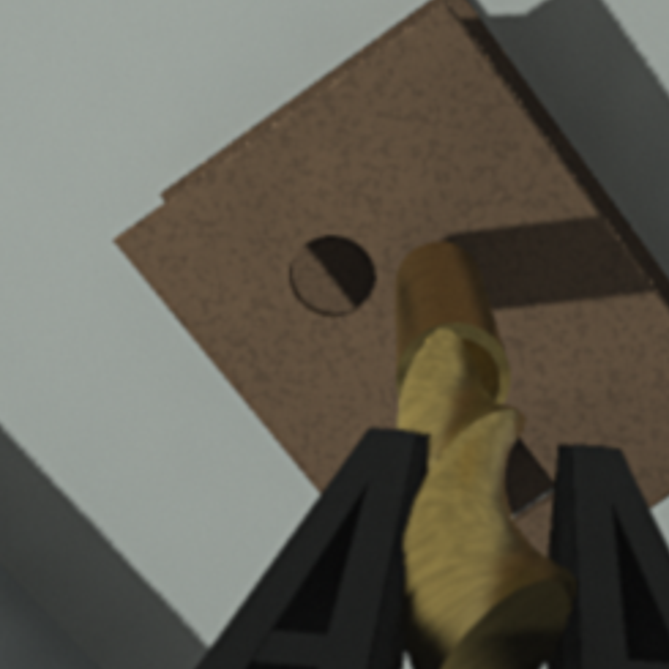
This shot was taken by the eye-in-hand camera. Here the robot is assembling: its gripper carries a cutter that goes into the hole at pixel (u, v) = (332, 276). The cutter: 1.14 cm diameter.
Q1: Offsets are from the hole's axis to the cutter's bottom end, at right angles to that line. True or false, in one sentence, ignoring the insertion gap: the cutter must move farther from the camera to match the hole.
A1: True, it must move farther from the camera.

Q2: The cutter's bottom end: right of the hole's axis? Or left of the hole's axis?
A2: Right

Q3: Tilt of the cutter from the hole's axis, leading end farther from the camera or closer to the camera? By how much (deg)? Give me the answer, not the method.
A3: 7 degrees farther

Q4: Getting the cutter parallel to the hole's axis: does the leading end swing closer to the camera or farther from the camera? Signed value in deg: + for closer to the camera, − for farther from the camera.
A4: +7

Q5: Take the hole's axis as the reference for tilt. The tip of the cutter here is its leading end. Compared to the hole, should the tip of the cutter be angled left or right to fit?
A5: Right.

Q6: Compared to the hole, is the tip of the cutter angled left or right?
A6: Left.
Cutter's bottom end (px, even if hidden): [438, 282]
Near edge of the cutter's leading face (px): [447, 249]
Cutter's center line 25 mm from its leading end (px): [447, 338]
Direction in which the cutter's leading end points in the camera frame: [-0.11, -0.09, 0.99]
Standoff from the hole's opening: 3 mm
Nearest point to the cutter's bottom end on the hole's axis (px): [329, 285]
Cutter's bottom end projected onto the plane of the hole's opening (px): [439, 273]
